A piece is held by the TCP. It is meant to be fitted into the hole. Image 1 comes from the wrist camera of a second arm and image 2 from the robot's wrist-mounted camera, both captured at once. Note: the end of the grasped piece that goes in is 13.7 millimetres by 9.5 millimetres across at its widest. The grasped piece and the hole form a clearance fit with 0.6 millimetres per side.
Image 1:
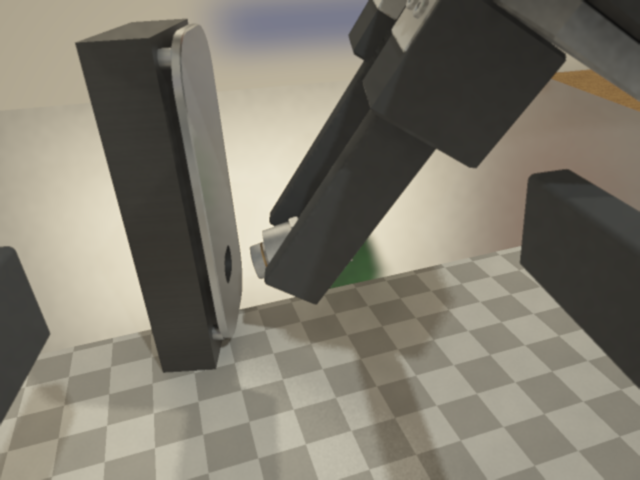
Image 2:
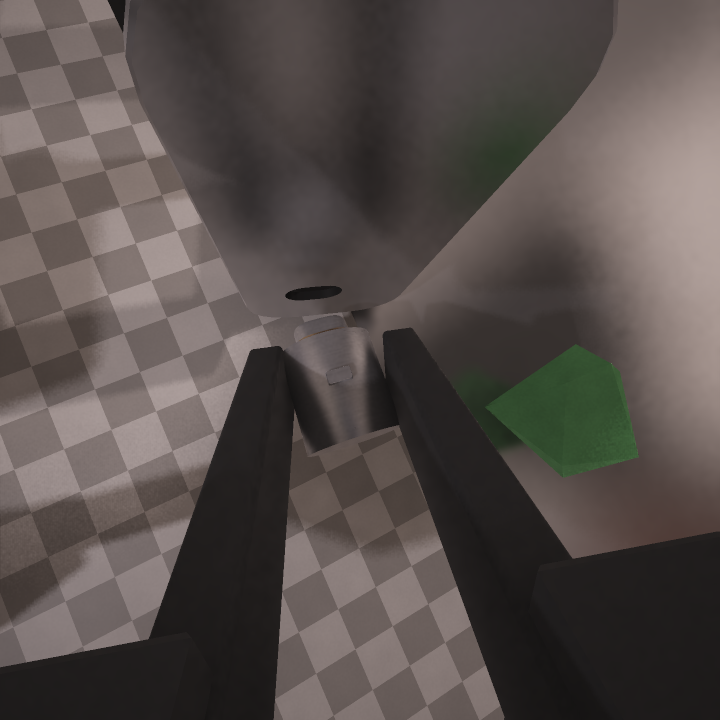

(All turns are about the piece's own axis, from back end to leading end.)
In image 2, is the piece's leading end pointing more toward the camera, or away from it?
away
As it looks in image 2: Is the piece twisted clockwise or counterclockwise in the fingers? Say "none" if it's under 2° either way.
clockwise
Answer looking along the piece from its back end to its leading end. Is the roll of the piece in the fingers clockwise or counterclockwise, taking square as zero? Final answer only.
clockwise
